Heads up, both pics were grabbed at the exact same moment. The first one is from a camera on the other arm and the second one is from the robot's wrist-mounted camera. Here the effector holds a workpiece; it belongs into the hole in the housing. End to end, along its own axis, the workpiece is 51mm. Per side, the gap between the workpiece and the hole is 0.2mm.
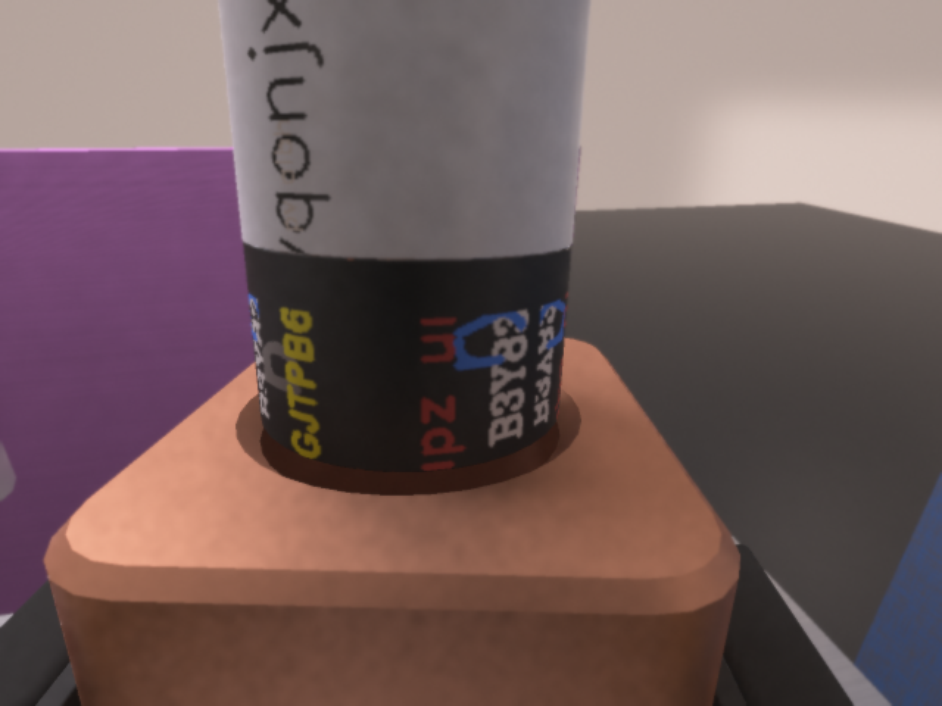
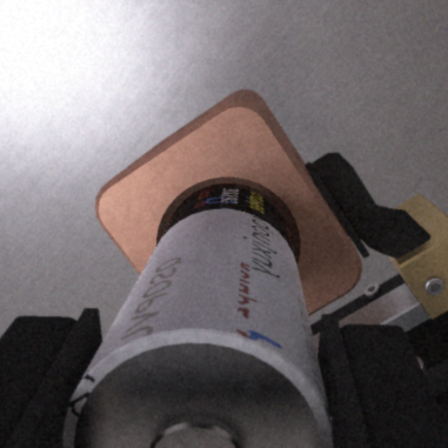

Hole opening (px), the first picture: (413, 404)
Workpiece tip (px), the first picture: (413, 402)
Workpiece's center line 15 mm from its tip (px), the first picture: (412, 233)
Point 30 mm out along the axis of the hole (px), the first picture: (409, 30)
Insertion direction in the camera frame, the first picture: [-0.02, 0.95, 0.31]
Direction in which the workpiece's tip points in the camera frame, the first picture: [-0.02, 0.95, 0.30]
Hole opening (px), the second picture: (228, 247)
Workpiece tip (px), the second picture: (228, 247)
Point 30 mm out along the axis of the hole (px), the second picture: (216, 331)
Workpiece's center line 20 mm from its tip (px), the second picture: (221, 295)
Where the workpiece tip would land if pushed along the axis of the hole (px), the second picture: (228, 246)
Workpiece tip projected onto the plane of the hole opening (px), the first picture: (413, 404)
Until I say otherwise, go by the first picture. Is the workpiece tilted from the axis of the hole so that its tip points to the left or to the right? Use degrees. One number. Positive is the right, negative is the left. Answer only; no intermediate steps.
0
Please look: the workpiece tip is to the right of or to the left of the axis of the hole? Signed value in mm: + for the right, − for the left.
0
